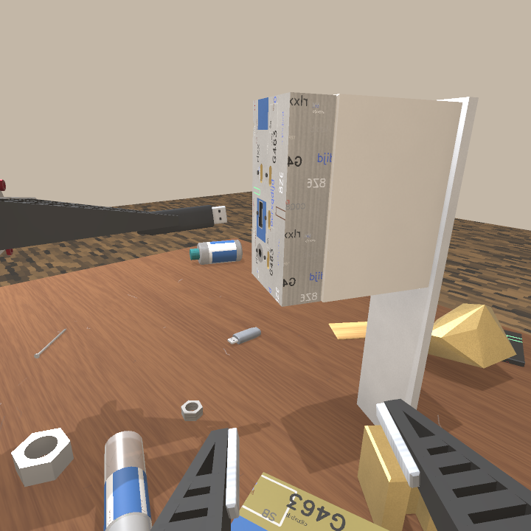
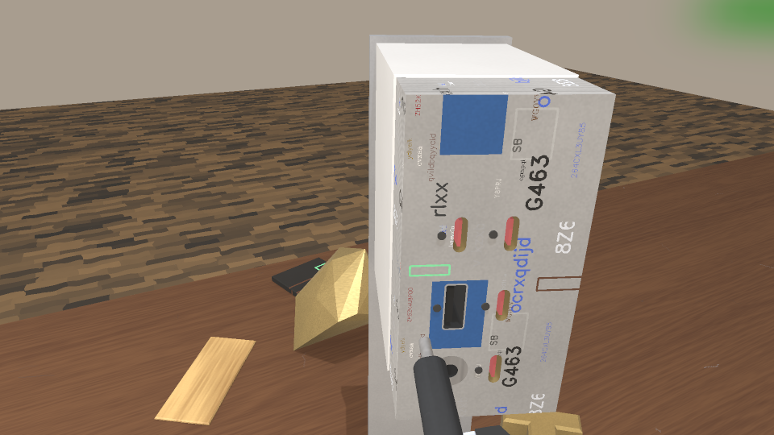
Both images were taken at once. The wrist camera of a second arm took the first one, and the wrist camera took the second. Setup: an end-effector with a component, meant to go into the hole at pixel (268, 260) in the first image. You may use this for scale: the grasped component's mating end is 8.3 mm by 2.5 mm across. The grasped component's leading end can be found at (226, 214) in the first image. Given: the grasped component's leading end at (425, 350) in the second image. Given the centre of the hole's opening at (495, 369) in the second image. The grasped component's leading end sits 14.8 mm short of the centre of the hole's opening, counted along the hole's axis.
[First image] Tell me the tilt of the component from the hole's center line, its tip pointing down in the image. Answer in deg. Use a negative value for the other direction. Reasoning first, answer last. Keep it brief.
Tip at (226, 214)
20 mm back along its center line: (185, 219)
If it were straight, that would be at (184, 216)
The difference has a component of 3.1 px down in the image
At about 2.13 px/mm, that's 3.1 / 2.13 = 1.5 mm
Its tail end leans asin(1.5 / 20) = 4° that way, so its tip points up in the image
Answer: -4
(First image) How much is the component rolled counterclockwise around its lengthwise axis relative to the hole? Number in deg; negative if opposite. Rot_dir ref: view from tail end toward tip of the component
9
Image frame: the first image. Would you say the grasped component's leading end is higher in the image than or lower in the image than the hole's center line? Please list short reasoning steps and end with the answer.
Tip at (226, 214), hole at (268, 260)
Gap along the axis ≈ 14.8 mm
Pushed straight in, it lands at (254, 212)
Its miss has a component of 48.4 px up in the image
Scale that way ≈ 2.06 px/mm
Offset = 48.4 / 2.06 = 23.5 mm
Answer: Higher
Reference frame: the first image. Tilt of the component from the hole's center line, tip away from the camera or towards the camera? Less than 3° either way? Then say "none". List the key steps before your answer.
If it were straight, the component would be seen about 77° from end-on
It's seen about 78° from end-on
Its tail end leans 78 - 77 = 1° away from the camera, so its tip points towards the camera
Answer: none
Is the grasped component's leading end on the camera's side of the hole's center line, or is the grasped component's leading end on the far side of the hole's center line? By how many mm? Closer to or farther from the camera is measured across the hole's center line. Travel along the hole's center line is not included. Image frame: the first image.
15.3 mm to the far side
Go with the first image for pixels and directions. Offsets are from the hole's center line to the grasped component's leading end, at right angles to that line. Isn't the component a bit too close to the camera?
No
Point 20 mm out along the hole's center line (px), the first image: (226, 264)
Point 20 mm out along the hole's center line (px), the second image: (518, 428)
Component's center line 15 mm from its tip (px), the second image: (436, 405)
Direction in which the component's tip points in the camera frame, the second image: [-0.08, -0.48, 0.87]
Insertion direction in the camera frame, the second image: [-0.08, -0.41, 0.91]
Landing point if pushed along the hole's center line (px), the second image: (416, 311)
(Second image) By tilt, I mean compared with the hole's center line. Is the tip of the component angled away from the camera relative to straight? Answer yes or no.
no
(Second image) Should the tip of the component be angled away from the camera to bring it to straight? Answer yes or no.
yes
